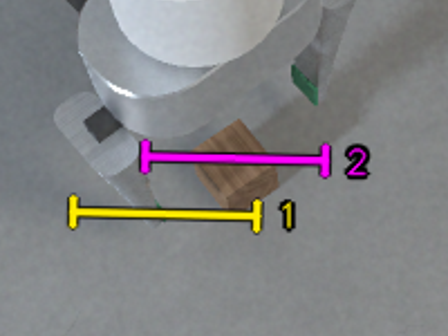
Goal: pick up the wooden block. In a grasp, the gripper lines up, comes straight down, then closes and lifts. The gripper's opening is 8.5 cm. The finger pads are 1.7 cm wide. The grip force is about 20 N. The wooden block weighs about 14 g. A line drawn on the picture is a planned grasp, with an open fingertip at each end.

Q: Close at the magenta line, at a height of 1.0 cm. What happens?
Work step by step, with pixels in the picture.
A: Open fingertips: [145, 156] and [325, 160]
Way in: clear.
The fingers overlap it by 1.8 cm from their tips.
Width at the pads: 3.7 cm
Once gripped, the pads press on it about 10° from head-on.
Weight: about 14 g
Center of mass: [235, 169], 0.7 cm horizontally from the middle of where it's gripped
The pads can hold that.
Answer: It's held firmly, and lifts cleanly.
